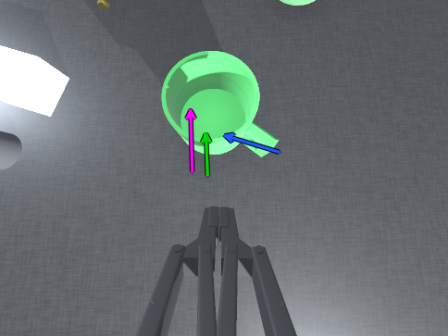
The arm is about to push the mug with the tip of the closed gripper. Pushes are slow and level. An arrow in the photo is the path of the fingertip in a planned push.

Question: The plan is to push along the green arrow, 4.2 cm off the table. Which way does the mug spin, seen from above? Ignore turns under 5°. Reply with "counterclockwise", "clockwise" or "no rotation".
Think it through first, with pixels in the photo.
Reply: The push goes from (207, 175) to (205, 134).
In the photo, it goes mostly up.
The center of mass is at (216, 114).
The push's line passes left of the center of mass.
Pushing up, left of the center of mass, turns it clockwise.
Answer: clockwise
